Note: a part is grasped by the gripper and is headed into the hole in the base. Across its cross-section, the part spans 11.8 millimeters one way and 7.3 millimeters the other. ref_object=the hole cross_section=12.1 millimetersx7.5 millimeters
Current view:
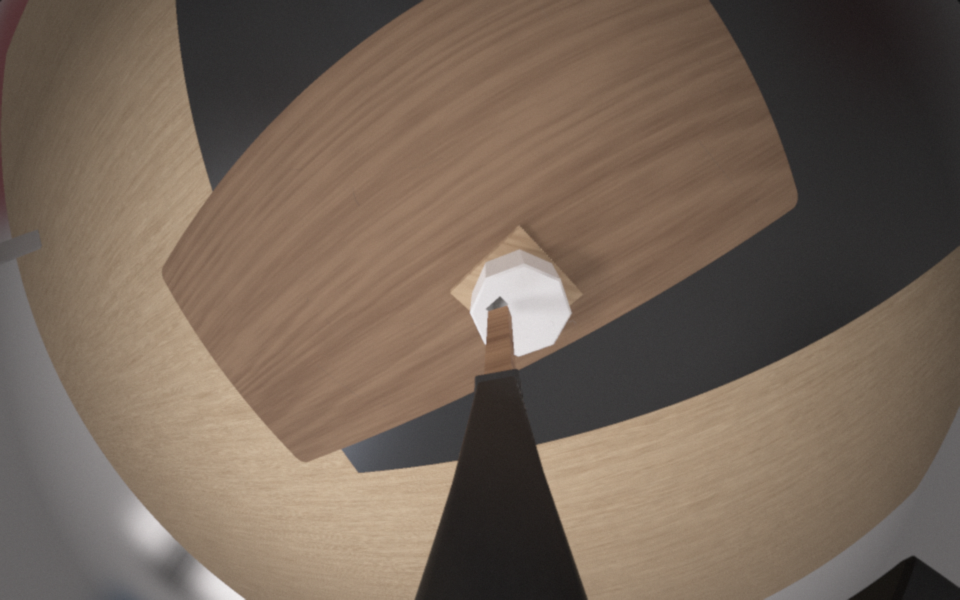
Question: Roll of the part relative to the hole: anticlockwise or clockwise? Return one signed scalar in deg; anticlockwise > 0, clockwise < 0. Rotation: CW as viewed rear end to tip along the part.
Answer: -25
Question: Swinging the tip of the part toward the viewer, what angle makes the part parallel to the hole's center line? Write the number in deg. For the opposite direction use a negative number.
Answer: -1
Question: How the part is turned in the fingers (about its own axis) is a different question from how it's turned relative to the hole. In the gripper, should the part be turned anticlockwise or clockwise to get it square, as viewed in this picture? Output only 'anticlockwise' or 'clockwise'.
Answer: clockwise
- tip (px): (499, 313)
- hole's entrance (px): (496, 306)
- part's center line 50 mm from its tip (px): (500, 366)
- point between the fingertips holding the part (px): (502, 396)
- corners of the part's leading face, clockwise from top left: (487, 311), (507, 305), (511, 316), (491, 322)
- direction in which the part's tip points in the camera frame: [0.04, -0.42, 0.90]
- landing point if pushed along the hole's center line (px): (499, 304)
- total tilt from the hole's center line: 2°
